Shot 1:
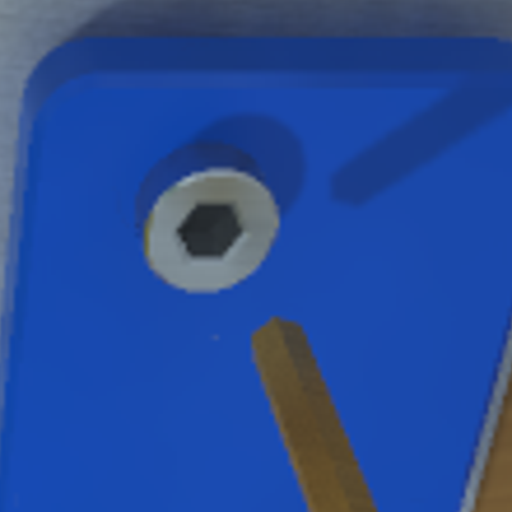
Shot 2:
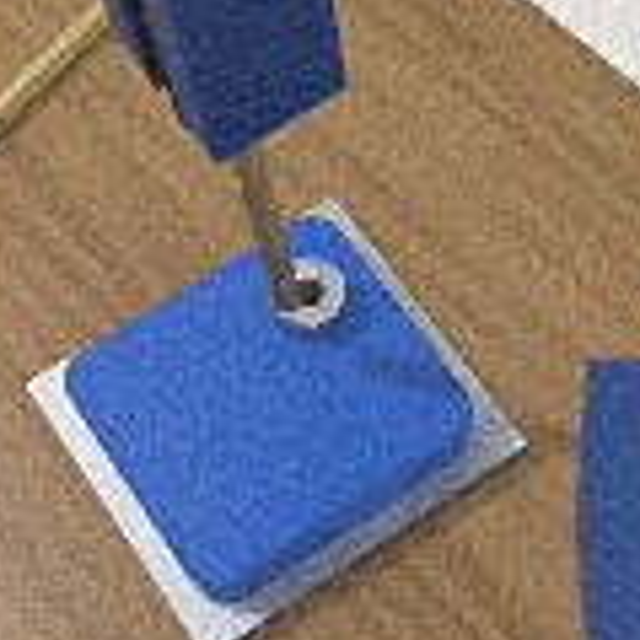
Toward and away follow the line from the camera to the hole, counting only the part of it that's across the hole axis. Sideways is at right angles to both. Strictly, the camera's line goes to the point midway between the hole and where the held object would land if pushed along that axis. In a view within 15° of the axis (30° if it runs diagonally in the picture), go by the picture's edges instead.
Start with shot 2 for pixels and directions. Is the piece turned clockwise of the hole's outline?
Yes.

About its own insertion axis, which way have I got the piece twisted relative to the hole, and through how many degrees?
Clockwise, through 15 degrees.

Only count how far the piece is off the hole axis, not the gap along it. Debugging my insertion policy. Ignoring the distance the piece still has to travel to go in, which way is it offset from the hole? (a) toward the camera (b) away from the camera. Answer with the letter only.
a

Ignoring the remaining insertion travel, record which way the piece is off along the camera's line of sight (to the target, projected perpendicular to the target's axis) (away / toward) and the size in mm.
Toward, 6.3 mm

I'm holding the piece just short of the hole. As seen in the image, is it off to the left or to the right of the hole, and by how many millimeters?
To the left, 3.2 mm

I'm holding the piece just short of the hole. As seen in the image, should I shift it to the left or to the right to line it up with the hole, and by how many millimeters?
To the right, 3.2 mm

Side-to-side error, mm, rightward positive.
-3.2 mm
